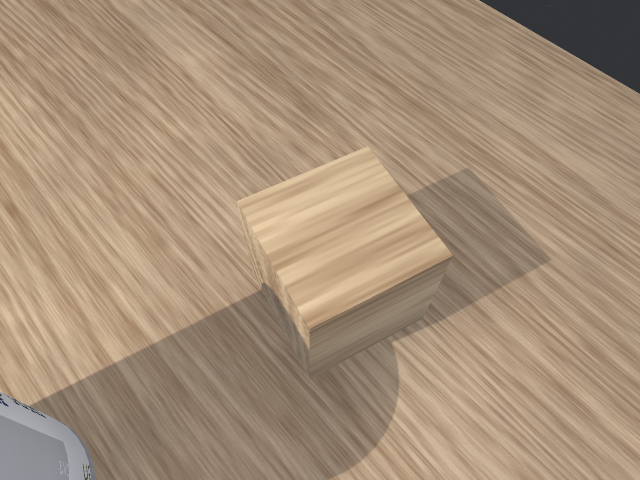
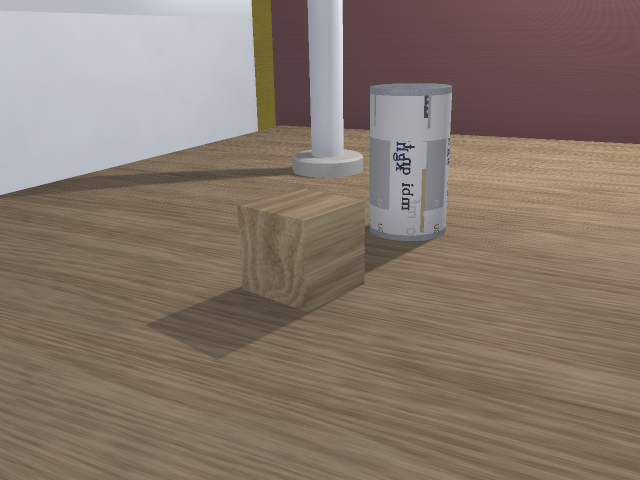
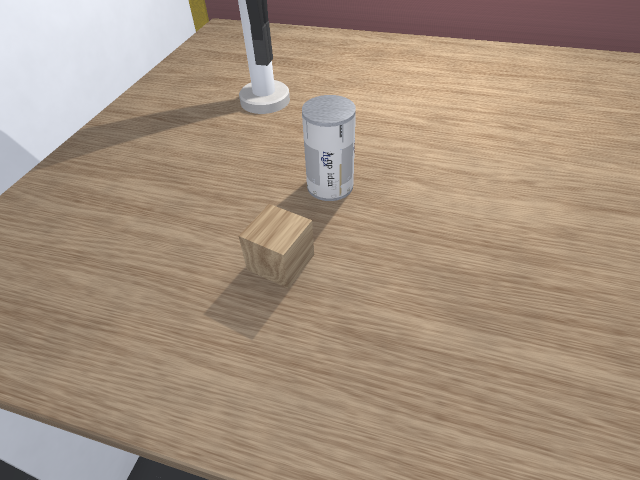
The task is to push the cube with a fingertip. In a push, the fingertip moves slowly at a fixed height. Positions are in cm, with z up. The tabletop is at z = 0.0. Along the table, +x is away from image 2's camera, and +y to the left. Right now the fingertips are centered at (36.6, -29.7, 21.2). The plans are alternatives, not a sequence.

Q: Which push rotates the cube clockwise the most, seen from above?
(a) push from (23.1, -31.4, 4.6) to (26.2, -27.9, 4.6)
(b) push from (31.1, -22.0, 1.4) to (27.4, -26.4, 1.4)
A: (a)

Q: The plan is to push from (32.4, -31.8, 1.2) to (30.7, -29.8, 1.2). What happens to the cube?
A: It slides along with almost no turn.

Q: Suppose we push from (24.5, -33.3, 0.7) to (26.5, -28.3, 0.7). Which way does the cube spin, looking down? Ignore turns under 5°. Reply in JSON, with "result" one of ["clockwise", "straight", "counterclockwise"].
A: {"result": "clockwise"}

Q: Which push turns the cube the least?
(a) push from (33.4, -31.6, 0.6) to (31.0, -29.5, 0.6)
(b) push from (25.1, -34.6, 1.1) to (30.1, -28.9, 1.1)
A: (a)

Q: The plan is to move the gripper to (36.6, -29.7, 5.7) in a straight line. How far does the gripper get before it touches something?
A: All the way

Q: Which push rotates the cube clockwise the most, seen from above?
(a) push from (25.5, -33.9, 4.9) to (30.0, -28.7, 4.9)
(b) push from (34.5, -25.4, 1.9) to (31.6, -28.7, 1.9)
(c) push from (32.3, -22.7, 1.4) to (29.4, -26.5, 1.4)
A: (b)
